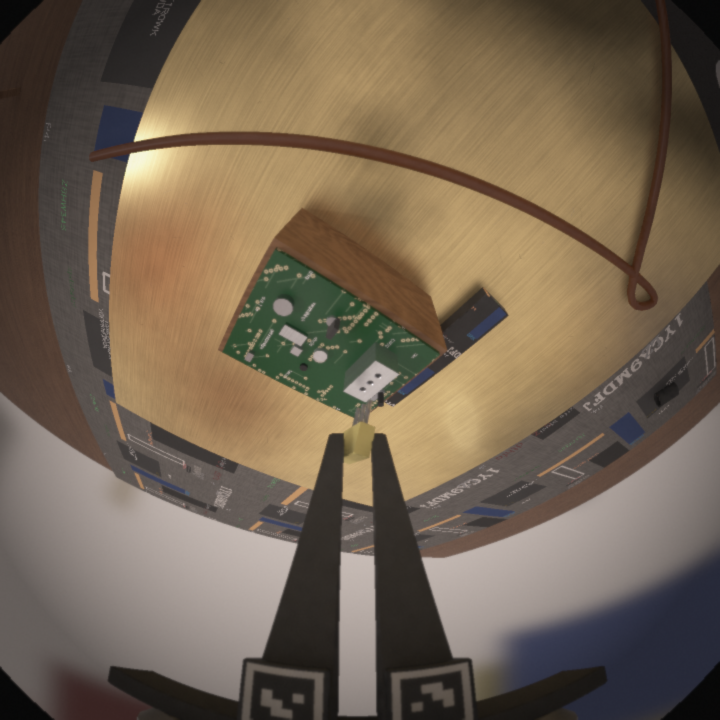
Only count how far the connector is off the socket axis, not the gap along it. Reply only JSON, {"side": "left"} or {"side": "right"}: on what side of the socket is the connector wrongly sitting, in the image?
{"side": "left"}
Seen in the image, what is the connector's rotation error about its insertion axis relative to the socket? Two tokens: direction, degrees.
anticlockwise 8.1
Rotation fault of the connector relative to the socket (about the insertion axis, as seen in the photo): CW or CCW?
CCW
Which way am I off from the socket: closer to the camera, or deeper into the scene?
Deeper into the scene.
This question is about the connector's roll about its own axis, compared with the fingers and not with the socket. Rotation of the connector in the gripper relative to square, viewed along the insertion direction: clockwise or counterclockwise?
Clockwise
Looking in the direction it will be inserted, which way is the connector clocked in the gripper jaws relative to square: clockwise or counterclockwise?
Clockwise
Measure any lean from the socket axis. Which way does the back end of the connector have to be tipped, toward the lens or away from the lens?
Toward the lens
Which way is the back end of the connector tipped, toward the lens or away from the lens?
Away from the lens
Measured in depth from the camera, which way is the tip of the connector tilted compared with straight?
Toward the camera
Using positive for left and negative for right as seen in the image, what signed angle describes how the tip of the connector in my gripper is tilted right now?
-9.7°
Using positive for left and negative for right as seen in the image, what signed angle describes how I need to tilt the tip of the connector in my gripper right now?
9.7°
